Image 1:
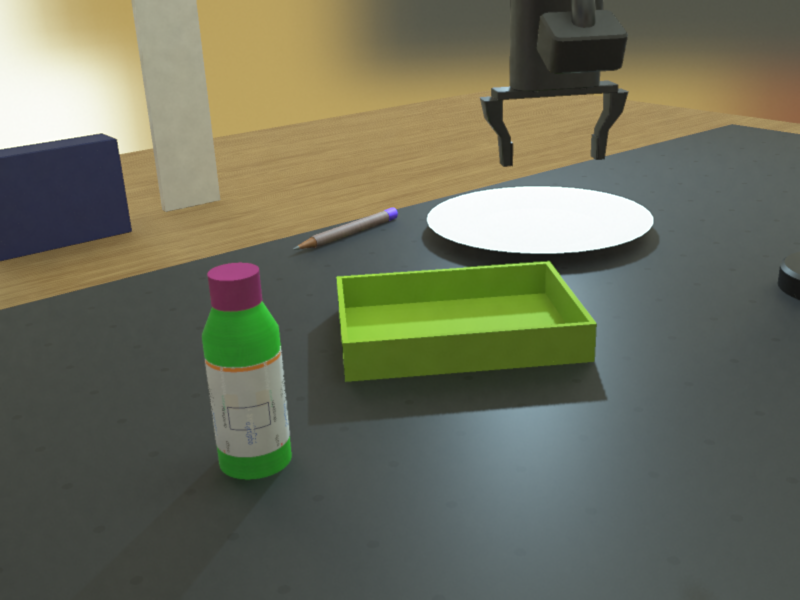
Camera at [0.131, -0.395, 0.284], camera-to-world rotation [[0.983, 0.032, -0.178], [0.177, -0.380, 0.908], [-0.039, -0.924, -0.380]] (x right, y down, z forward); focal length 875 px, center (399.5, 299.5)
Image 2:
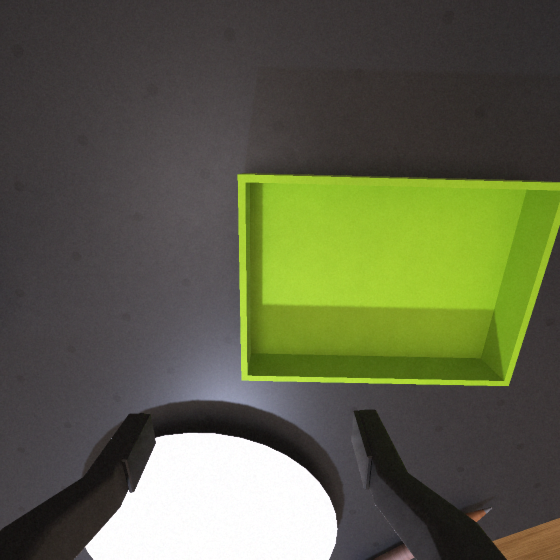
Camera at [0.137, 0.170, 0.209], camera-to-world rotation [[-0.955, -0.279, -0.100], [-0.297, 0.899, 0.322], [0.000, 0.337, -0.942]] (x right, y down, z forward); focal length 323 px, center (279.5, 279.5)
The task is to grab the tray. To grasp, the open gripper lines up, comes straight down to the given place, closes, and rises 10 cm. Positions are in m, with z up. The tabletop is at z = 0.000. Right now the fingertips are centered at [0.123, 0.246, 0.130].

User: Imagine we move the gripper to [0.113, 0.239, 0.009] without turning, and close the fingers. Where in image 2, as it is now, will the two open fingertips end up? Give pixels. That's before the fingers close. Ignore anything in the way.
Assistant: [237, 283] and [331, 281]

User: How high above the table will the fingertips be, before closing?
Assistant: 0.009 m

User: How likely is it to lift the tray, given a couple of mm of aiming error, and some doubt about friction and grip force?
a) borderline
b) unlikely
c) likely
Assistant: c

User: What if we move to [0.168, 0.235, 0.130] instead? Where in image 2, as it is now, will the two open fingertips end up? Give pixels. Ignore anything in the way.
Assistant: [5, 363] and [220, 360]

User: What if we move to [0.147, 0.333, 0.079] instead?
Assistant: [115, 466] and [230, 465]

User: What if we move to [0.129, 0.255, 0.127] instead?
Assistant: [133, 439] and [322, 436]

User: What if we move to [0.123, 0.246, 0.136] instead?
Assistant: [145, 445] and [356, 441]

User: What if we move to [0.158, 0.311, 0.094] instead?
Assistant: [82, 456] and [214, 454]

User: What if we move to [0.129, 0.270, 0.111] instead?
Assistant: [144, 435] and [304, 433]
